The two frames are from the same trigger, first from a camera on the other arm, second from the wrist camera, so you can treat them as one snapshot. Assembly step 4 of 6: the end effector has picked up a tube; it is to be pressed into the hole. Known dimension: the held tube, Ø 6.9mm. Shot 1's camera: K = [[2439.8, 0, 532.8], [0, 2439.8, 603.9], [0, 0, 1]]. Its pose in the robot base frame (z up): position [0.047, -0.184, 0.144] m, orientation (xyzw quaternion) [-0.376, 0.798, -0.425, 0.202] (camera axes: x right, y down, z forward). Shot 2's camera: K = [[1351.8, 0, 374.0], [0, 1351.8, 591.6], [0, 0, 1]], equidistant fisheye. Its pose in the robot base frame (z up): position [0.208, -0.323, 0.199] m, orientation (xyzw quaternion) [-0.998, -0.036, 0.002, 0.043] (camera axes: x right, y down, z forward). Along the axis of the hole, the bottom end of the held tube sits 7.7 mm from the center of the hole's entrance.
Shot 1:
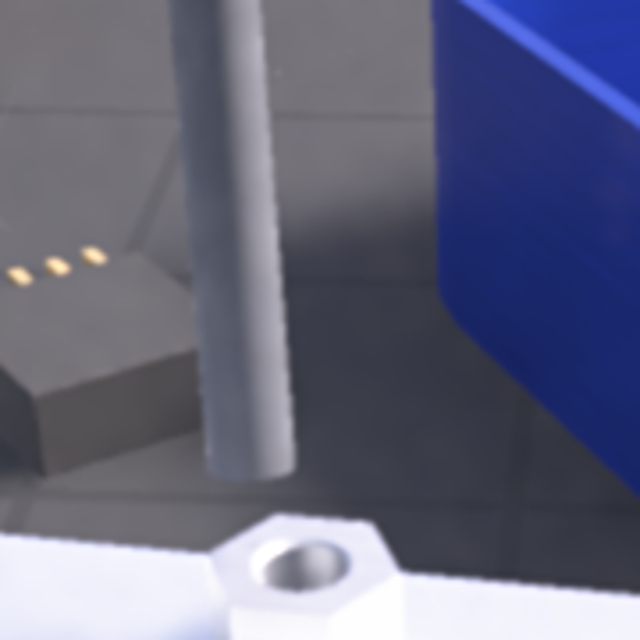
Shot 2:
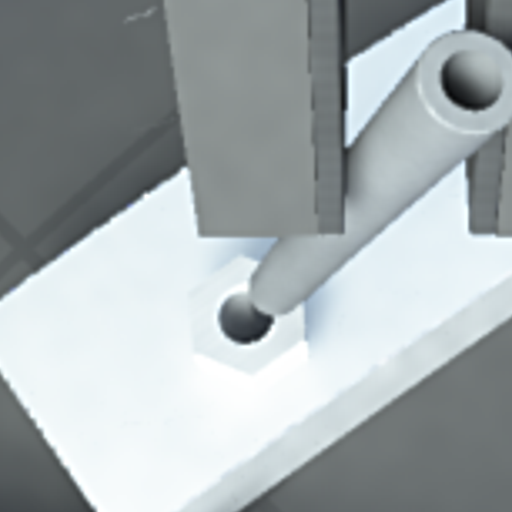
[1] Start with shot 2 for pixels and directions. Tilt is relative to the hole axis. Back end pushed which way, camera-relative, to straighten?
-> Away from the camera.
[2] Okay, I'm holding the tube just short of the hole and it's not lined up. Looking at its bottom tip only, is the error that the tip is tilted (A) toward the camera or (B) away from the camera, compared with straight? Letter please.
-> B
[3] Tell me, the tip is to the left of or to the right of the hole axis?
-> right
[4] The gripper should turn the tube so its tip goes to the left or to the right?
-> So the tip goes to the right.
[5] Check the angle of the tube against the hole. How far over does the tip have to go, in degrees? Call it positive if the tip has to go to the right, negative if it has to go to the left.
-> +9°
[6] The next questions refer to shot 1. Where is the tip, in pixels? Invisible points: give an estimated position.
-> (251, 469)
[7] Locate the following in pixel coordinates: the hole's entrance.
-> (302, 565)
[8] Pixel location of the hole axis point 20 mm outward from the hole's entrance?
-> (288, 347)
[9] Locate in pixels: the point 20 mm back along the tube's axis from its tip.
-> (231, 222)
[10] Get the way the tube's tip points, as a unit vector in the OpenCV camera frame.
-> [0.04, 0.94, 0.32]
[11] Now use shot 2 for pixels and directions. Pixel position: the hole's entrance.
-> (246, 315)
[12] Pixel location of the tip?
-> (276, 287)
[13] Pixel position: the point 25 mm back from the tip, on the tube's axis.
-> (311, 250)
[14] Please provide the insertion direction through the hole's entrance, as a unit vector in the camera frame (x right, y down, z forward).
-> [0.00, 0.09, 1.00]
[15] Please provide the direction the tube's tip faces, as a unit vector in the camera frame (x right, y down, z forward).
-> [-0.21, -0.07, 0.98]
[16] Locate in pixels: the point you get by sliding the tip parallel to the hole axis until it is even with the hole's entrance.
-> (281, 306)
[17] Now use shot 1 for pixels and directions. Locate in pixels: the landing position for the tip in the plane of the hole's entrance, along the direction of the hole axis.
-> (257, 549)
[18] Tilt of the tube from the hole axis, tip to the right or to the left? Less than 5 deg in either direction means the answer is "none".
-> none
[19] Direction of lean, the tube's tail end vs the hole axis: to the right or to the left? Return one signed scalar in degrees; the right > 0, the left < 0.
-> 0
